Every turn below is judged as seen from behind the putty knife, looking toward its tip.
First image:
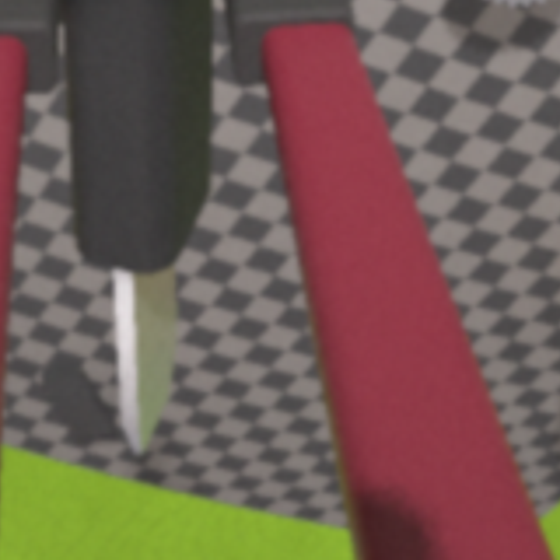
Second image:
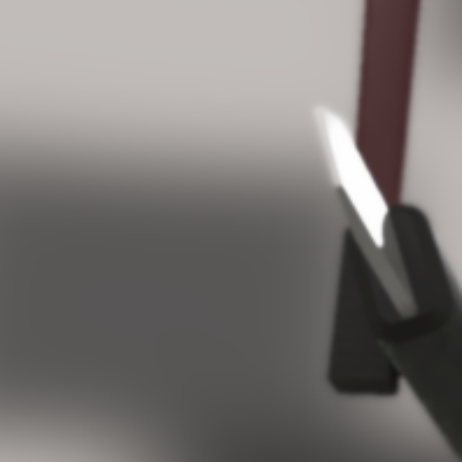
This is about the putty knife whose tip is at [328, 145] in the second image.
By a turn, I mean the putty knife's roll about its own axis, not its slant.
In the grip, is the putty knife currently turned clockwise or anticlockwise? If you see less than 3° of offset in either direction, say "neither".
clockwise
